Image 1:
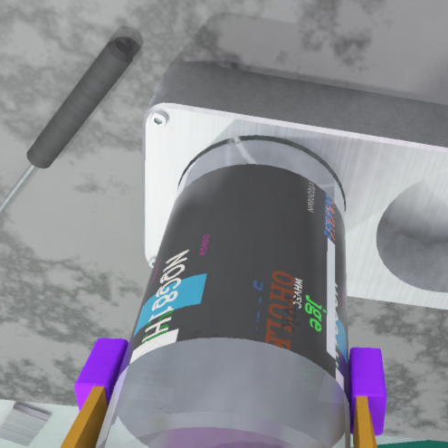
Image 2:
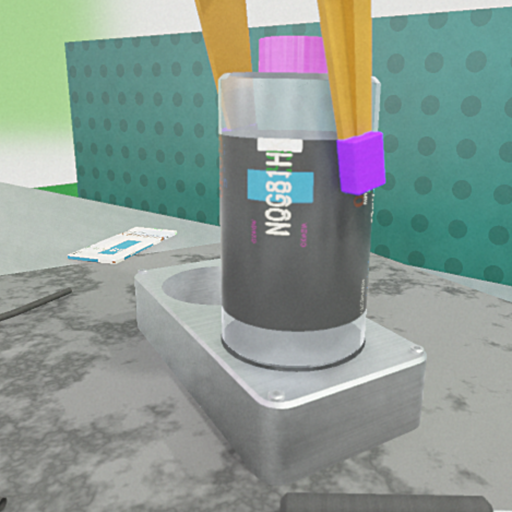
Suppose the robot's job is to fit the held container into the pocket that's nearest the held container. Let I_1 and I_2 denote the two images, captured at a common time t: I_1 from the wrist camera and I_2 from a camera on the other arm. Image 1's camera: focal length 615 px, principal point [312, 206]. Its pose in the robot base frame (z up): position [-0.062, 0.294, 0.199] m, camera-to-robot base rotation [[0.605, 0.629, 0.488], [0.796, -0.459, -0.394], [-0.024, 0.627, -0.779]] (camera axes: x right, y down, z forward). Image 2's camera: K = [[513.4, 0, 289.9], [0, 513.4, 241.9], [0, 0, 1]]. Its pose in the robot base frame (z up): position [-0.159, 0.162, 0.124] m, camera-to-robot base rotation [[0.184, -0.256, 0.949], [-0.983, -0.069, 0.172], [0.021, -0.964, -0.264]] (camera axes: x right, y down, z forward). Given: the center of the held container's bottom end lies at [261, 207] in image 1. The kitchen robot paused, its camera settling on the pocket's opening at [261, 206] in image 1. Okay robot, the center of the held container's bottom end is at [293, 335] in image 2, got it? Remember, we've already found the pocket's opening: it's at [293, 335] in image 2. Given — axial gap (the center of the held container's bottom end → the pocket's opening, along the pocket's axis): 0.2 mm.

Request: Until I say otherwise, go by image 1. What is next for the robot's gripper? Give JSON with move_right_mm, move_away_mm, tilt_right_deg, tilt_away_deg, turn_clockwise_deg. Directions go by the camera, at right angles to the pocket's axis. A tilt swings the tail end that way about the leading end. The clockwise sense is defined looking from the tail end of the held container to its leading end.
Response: {"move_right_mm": 0.0, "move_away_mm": 0.0, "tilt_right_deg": 0, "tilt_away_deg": 0, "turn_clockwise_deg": 0}
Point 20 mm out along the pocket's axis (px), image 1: [256, 245]
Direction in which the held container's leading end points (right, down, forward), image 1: [0.02, -0.63, 0.78]
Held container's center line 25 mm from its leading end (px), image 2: [294, 277]
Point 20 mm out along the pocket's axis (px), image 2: [294, 290]
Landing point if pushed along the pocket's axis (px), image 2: [293, 335]
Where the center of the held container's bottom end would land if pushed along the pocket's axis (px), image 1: [261, 206]
